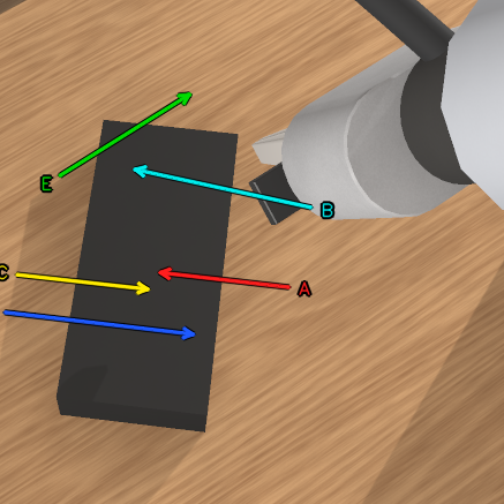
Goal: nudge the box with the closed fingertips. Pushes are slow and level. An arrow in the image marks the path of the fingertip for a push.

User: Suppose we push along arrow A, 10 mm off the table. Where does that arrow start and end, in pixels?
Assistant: From (288, 287) to (160, 272)

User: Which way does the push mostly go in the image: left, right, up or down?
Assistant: left

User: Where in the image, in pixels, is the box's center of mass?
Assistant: (152, 269)

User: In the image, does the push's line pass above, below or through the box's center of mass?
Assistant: Through it

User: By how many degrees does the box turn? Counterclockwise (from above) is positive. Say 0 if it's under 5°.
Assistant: 0
